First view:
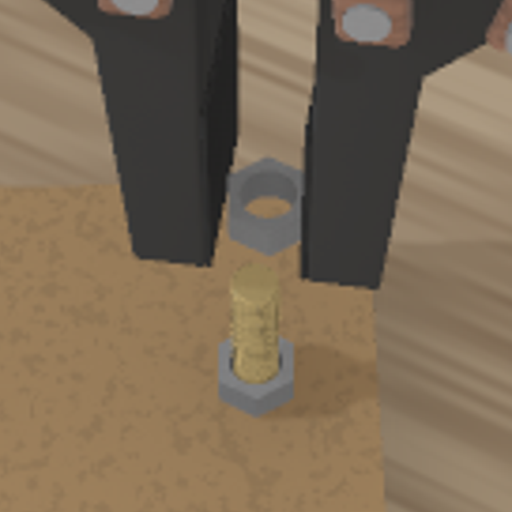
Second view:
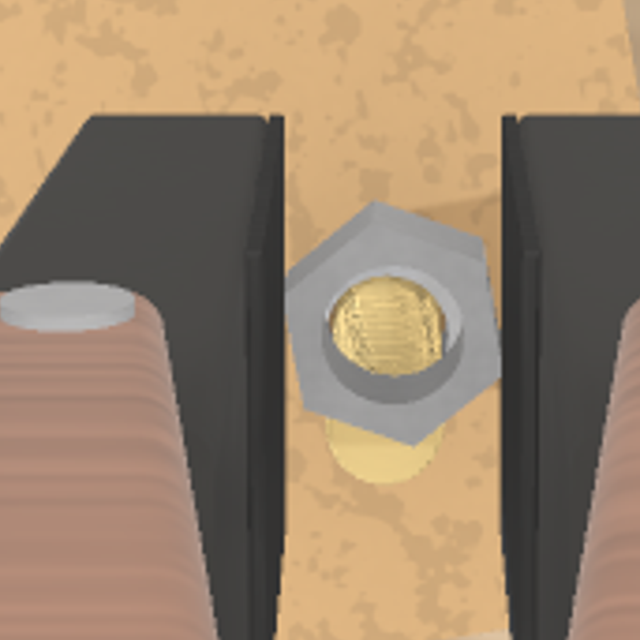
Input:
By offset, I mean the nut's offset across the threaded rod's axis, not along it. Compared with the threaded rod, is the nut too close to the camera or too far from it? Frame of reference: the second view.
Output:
Too close
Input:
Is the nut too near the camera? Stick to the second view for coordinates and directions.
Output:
Yes
